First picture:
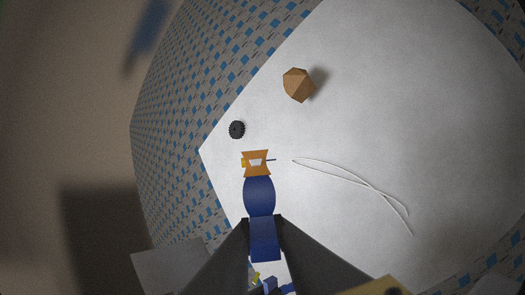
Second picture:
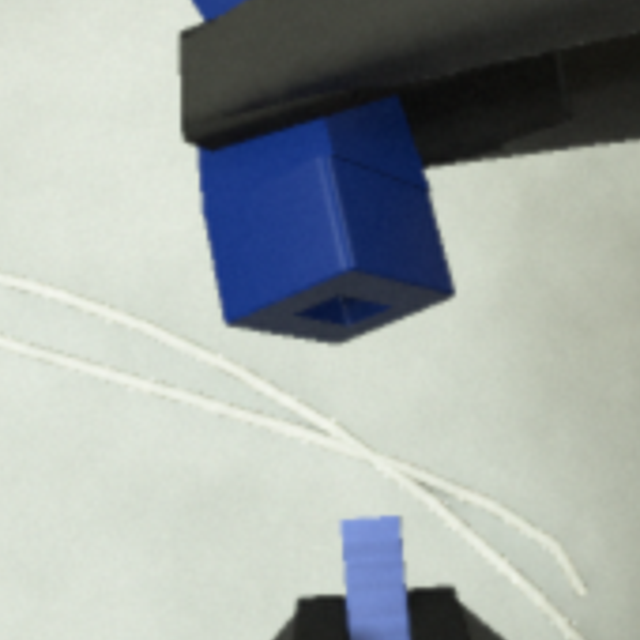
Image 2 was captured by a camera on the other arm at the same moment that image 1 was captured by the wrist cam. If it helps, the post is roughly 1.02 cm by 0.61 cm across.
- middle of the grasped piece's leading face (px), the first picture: (265, 257)
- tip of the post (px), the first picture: (270, 279)
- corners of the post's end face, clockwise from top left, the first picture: (262, 280), (272, 275), (277, 278), (267, 283)
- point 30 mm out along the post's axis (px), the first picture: (266, 249)
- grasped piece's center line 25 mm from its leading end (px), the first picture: (262, 226)
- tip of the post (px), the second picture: (369, 518)
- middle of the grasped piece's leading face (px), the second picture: (344, 311)
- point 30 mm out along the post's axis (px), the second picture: (348, 245)
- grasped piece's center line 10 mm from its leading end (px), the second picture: (324, 226)
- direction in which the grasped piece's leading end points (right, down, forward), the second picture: [0.21, 0.88, -0.43]
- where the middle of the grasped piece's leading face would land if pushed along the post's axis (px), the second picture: (360, 519)
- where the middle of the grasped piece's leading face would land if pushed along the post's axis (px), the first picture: (268, 279)
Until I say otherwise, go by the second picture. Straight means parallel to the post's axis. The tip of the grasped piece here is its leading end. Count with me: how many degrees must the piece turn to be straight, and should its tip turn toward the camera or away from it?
6 degrees, away from the camera.
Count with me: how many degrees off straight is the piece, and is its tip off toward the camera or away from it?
6 degrees, toward the camera.
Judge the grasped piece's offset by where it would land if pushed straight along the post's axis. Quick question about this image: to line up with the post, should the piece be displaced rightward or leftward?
It should be displaced rightward.
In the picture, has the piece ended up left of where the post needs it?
Yes
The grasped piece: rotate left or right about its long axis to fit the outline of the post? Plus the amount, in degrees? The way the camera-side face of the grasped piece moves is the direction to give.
34 deg right
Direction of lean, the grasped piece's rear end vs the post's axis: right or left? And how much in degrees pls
8 deg left
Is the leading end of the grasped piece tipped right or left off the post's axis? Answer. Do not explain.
right
